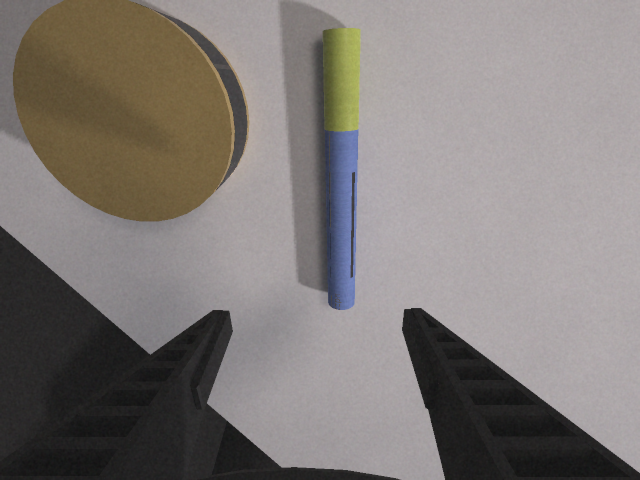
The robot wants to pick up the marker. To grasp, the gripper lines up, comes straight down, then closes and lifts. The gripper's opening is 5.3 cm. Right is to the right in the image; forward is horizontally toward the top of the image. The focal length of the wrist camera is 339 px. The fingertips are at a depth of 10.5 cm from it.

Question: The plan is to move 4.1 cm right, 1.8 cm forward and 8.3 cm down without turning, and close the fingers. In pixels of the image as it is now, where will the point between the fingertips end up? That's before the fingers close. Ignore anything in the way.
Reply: (400, 185)

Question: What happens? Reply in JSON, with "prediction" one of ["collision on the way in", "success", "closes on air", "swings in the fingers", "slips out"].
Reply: {"prediction": "collision on the way in"}
